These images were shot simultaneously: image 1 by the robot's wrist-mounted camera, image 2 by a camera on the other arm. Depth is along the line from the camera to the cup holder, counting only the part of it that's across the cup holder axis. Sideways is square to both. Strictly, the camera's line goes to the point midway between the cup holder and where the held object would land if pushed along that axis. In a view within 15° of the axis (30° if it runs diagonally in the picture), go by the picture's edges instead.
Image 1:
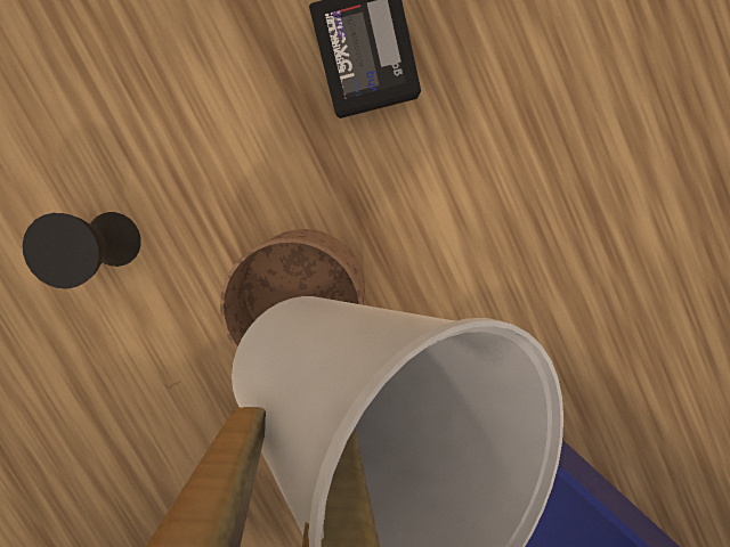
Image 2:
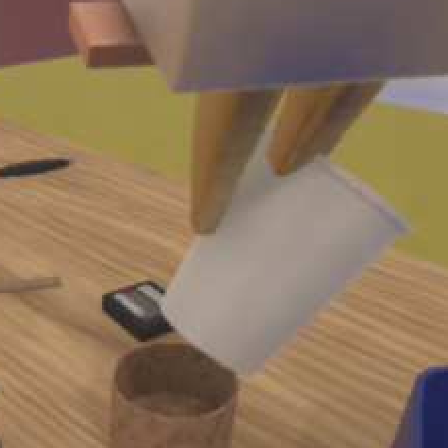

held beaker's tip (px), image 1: (300, 364)
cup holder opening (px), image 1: (291, 309)
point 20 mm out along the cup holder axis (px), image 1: (279, 327)
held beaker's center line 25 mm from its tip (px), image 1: (344, 396)
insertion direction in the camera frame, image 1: [0.02, -0.17, 0.99]
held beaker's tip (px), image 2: (208, 337)
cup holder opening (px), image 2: (174, 377)
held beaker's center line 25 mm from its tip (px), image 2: (253, 278)
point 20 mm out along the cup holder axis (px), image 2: (178, 333)
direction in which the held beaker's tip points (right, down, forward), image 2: [-0.55, 0.78, 0.31]
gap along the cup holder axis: 23.4 mm
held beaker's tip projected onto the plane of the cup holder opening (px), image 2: (201, 390)
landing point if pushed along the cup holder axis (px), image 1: (310, 338)
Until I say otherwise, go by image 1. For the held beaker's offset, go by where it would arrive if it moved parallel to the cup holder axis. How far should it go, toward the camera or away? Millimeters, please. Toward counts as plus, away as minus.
+5.8 mm
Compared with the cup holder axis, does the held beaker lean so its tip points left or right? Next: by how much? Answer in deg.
30° left
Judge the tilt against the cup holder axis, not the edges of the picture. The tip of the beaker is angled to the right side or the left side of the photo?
It is angled to the left side.
